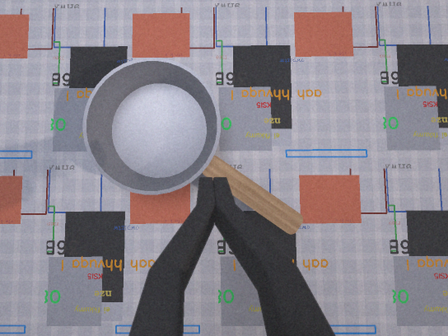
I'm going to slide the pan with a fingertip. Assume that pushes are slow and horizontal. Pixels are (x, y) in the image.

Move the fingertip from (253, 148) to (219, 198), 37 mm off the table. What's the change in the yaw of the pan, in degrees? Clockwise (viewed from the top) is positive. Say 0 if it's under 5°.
26
